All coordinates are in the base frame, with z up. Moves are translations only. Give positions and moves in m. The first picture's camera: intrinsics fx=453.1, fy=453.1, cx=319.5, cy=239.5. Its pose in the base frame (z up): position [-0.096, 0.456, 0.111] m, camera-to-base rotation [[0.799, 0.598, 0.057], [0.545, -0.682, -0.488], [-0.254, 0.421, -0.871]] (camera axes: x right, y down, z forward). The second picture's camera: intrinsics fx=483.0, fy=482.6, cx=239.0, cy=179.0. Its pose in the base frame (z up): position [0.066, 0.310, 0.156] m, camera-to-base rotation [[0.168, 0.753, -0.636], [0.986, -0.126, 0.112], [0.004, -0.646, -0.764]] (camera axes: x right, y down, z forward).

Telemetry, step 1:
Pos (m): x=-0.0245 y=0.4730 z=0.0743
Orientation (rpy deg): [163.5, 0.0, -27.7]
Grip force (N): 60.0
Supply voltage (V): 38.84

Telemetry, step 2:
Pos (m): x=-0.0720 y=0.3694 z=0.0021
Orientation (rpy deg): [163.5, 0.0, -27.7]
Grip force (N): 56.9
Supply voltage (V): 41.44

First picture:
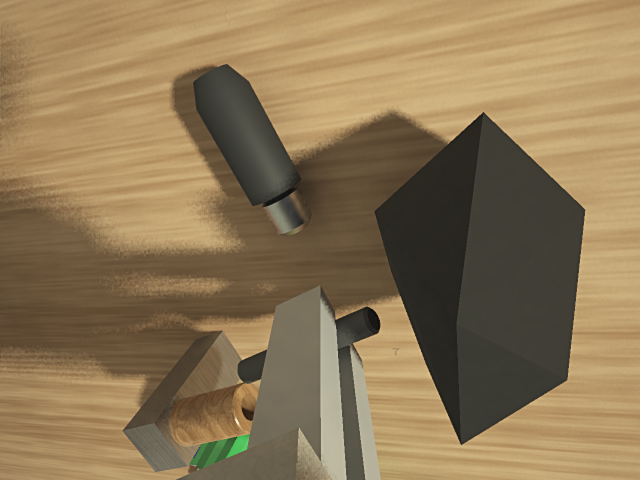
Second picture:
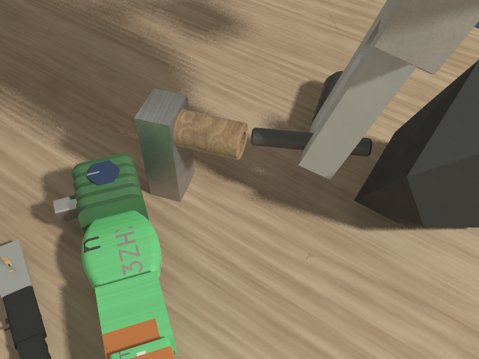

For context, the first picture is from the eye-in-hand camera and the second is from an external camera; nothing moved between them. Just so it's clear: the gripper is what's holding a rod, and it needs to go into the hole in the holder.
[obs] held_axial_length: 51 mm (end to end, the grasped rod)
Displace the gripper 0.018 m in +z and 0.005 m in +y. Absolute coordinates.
x=-0.0720 y=0.3744 z=0.0201
